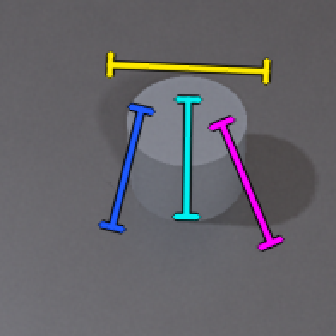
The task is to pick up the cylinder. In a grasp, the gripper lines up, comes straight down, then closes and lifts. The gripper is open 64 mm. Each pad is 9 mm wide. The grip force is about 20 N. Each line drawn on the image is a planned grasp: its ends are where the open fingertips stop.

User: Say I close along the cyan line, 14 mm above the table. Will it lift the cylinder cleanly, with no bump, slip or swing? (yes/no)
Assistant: yes
